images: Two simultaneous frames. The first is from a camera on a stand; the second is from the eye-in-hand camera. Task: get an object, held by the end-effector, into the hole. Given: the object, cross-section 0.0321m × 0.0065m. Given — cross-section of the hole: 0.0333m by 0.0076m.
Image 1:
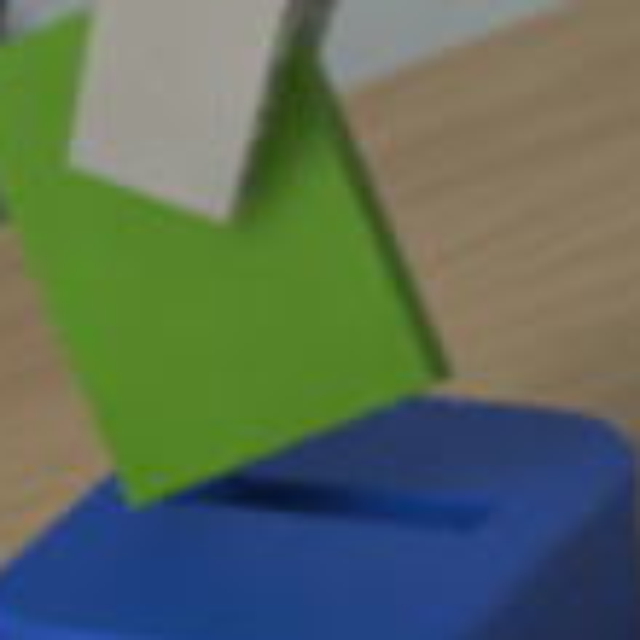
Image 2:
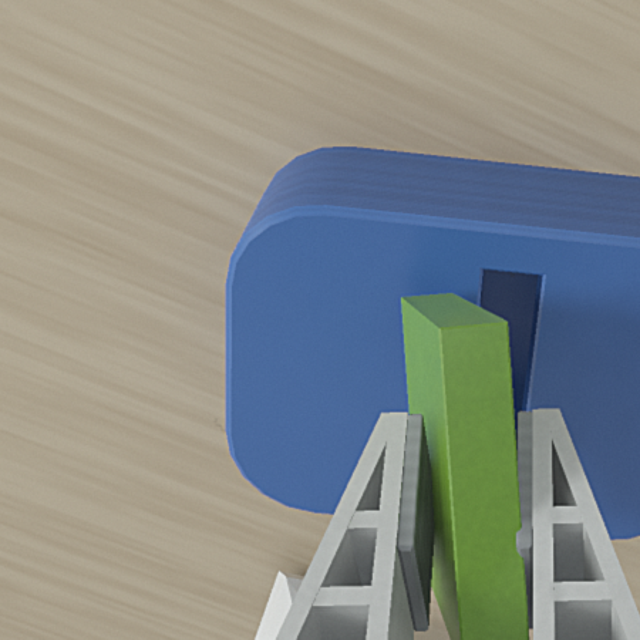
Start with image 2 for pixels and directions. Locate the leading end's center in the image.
(435, 421)
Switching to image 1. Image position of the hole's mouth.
(320, 498)
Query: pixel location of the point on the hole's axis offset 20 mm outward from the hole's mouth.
(308, 297)
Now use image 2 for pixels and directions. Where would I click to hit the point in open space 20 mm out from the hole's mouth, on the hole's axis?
(493, 476)
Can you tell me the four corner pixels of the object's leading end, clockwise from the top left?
(400, 296), (451, 292), (469, 544), (418, 550)
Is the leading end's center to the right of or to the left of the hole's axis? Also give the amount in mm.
7.8 mm left
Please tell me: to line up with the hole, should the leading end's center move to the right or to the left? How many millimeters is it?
7.8 mm right
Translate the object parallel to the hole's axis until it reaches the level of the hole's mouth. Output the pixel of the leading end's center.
(441, 384)
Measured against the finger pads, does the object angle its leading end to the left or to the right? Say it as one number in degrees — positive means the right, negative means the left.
-11.7
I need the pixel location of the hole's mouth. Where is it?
(500, 384)
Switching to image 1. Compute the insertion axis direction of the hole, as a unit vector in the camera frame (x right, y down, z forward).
[0.08, 0.97, 0.24]
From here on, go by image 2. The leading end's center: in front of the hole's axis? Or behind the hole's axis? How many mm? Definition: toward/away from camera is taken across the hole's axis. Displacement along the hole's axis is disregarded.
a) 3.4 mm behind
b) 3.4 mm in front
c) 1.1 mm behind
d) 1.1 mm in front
c
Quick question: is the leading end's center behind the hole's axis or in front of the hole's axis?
behind
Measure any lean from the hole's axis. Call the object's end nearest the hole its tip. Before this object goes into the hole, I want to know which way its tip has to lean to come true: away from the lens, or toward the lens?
Toward the lens
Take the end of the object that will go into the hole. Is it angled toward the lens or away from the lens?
Away from the lens
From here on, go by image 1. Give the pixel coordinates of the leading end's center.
(292, 443)
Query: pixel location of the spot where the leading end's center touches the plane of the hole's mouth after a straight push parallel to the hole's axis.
(298, 530)
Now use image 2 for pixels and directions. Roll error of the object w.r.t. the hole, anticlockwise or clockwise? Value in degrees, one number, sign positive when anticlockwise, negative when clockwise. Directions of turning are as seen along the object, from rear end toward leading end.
7.9
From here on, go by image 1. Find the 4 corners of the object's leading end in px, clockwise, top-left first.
(131, 510), (154, 499), (455, 376), (435, 386)
